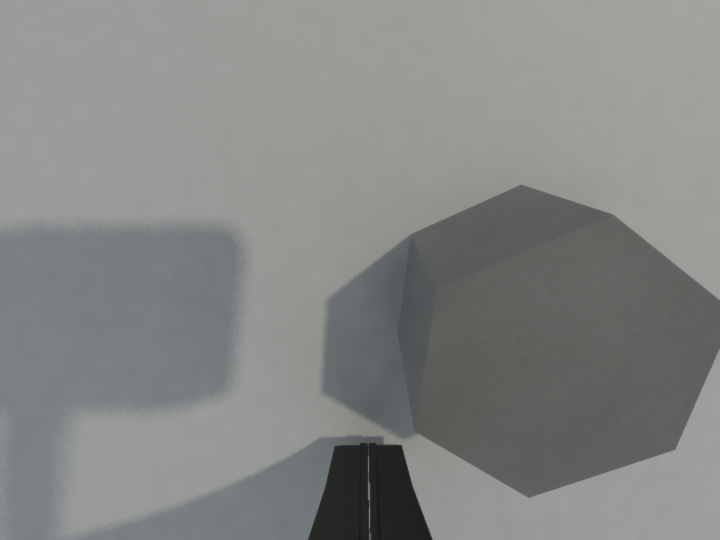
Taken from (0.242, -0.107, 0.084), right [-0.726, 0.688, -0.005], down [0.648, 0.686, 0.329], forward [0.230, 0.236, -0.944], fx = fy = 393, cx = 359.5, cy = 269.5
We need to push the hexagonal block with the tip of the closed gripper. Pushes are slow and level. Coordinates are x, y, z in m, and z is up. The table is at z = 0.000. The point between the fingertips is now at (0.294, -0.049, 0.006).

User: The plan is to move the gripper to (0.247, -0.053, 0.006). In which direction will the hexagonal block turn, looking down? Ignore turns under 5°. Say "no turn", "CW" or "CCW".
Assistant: CCW

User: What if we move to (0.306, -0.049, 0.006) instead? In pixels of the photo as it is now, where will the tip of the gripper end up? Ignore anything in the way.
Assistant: (336, 481)

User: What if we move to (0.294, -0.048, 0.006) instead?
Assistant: (371, 459)
